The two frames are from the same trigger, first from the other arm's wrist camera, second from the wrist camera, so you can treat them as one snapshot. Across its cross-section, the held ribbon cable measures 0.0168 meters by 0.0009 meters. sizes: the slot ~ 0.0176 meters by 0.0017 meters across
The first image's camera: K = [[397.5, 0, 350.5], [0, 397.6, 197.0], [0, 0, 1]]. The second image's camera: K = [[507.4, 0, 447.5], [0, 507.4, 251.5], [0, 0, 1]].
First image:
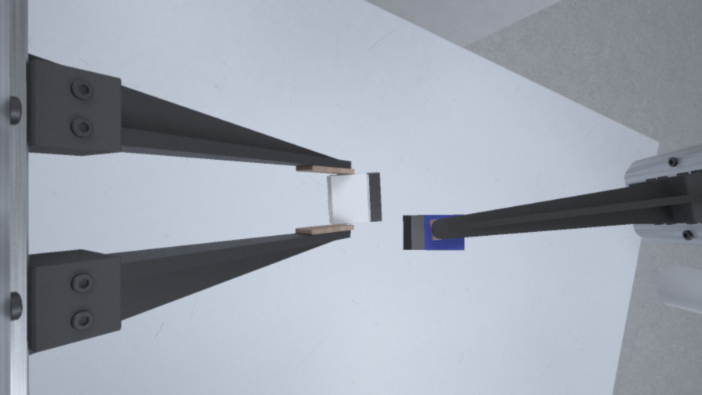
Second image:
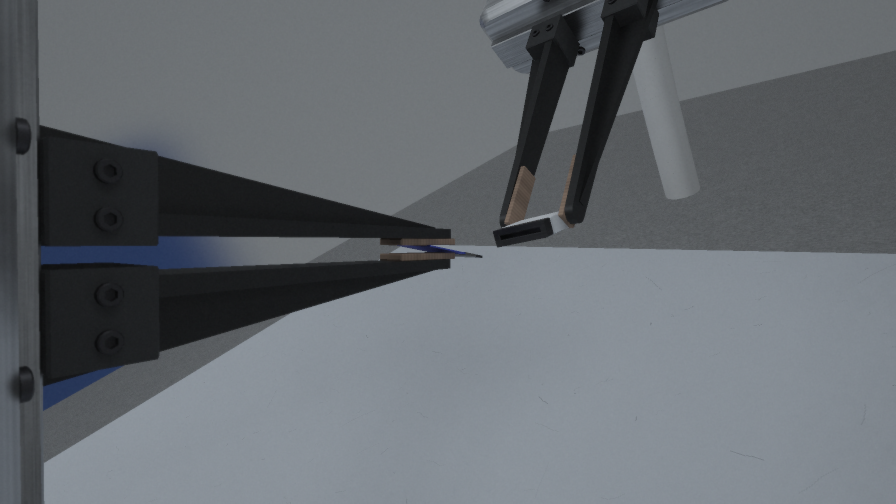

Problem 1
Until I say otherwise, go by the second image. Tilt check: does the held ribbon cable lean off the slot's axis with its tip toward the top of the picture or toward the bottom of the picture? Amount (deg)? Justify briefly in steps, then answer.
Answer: Tip at [465, 256]
20 mm back along its center line: [429, 248]
If it were straight, that would be at [432, 269]
The difference has a component of 20.9 px toward the top of the picture
At about 2.84 px/mm, that's 20.9 / 2.84 = 7.4 mm
Its tail end leans asin(7.4 / 20) = 22° that way, so its tip points toward the bottom of the picture
=> Down, 22°

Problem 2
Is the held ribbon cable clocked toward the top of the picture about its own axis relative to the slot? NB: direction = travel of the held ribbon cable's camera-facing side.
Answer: No

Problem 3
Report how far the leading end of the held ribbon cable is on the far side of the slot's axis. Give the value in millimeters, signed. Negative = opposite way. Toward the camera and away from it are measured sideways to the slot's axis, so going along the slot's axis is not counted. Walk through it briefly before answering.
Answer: The second image: tip at [465, 256], slot at [519, 234]
The first image: tip at [403, 232], slot at [379, 196]
Let g be the gap along the axis, d the offset away from the second image's camera, and s the offset downward in the second image
s ≈ -0.3 mm
In the second image it looks 22.0 mm out along the axis: 0.52 g + 0.85 d = 22.0
In the first image it looks 10.2 mm out along the axis: 0.97 g - 0.06 d - 0.22 s = 10.2
Solving: g = 11.6 mm, d = 18.8 mm
=> 18.8
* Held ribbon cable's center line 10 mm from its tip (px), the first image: [424, 232]
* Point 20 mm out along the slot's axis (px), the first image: [420, 193]
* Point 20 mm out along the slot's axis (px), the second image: [491, 246]
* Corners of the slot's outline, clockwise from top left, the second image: [499, 236], [539, 227], [540, 231], [500, 240]
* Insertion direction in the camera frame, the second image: [0.59, -0.23, 0.77]
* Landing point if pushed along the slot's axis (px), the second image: [481, 249]
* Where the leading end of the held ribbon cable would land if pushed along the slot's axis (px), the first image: [379, 234]

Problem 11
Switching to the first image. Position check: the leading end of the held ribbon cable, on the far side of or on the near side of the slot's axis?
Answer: Far side

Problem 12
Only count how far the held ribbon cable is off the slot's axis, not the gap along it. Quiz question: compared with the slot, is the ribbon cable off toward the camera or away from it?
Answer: Away from it
